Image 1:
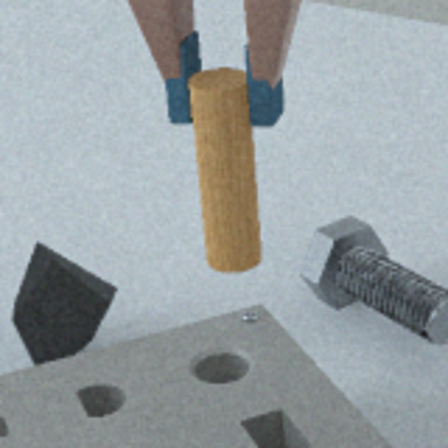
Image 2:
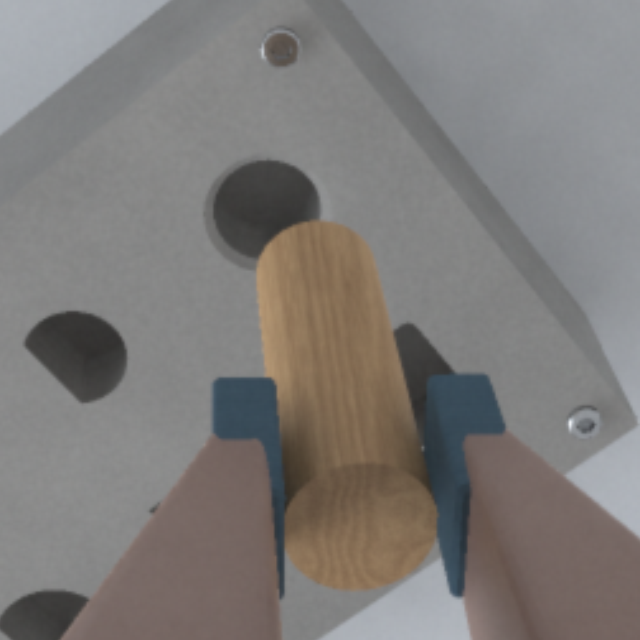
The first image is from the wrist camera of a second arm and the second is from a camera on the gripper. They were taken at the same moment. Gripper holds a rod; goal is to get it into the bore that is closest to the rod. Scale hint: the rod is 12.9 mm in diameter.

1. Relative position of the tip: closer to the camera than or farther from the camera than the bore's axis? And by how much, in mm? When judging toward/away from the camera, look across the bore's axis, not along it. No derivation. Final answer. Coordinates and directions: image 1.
2.8 mm farther

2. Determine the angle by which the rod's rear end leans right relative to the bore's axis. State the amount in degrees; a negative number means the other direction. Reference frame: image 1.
0

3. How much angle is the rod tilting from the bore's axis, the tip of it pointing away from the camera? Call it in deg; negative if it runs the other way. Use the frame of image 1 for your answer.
3

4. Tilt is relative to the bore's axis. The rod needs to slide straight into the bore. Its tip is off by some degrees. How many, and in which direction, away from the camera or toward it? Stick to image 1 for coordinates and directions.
3 degrees, away from the camera.

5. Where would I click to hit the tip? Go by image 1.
[234, 258]

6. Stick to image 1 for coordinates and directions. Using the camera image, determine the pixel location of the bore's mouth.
[221, 364]

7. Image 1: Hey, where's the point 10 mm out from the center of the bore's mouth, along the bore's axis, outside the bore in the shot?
[217, 329]

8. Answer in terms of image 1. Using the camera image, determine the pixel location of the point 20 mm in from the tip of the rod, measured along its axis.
[227, 181]

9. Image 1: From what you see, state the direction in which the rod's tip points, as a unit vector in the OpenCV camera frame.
[0.05, 0.90, 0.43]

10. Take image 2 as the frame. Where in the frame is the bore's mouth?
[267, 214]

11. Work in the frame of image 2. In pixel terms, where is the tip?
[316, 275]

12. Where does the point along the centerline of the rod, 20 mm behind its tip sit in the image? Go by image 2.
[333, 372]

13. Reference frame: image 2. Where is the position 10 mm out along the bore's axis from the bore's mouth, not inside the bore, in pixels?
[270, 247]

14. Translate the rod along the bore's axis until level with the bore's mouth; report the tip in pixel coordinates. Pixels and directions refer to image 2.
[302, 180]

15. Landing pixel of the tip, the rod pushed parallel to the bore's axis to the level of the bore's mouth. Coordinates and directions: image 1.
[243, 356]

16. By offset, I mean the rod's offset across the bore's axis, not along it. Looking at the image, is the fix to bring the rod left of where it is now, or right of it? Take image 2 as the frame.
The fix is to bring it left.

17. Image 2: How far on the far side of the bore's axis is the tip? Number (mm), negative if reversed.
-3.8

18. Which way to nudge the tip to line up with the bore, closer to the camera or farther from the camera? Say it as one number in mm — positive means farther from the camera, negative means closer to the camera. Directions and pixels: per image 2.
3.8
